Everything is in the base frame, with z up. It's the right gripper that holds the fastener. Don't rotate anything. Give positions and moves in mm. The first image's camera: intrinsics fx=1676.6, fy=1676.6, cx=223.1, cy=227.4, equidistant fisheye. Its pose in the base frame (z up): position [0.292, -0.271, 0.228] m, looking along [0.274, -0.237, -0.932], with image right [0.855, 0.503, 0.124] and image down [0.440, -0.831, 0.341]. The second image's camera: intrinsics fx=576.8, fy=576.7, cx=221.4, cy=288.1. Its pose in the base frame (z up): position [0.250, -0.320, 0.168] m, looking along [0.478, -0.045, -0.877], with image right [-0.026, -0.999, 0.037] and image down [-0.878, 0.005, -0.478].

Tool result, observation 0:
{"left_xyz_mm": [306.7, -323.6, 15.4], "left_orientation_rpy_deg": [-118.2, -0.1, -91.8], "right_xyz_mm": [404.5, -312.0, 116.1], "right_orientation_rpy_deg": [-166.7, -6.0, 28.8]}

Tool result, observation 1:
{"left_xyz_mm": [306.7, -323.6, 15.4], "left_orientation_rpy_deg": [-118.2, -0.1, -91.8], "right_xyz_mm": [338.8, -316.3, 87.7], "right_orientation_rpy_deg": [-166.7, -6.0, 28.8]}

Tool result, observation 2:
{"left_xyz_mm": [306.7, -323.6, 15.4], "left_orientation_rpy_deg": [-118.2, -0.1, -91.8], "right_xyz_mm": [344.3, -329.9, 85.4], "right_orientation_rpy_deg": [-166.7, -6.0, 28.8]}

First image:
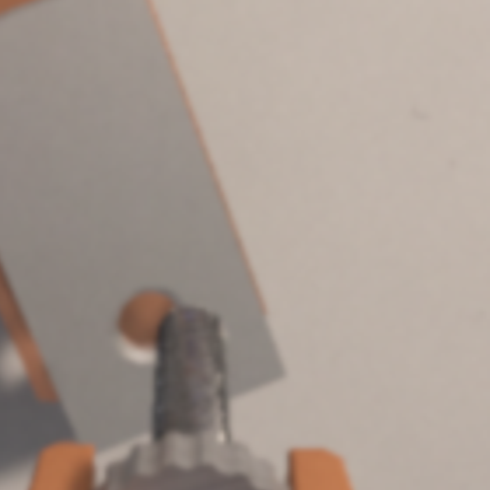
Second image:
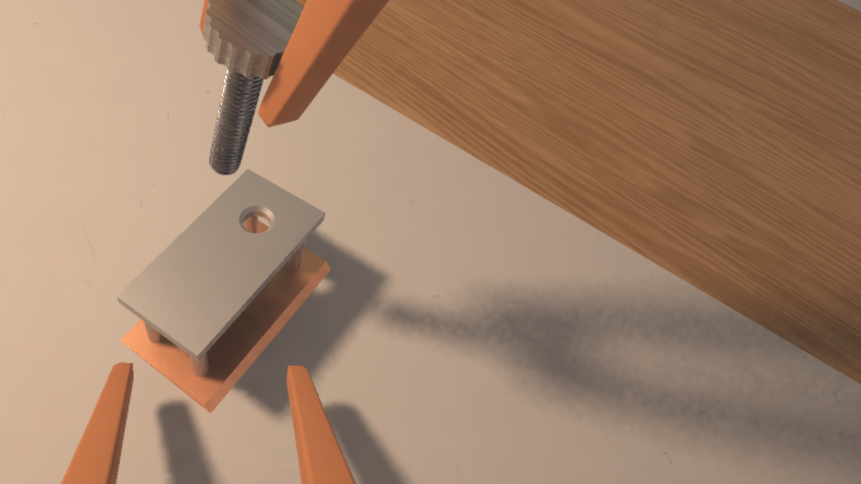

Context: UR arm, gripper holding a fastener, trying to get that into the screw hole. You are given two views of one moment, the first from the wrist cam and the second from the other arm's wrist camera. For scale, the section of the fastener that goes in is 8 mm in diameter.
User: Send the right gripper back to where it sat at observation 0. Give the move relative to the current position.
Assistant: [60.2, 17.9, 30.7]

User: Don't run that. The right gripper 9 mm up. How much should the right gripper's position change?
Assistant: [0.0, 0.0, 9.0]
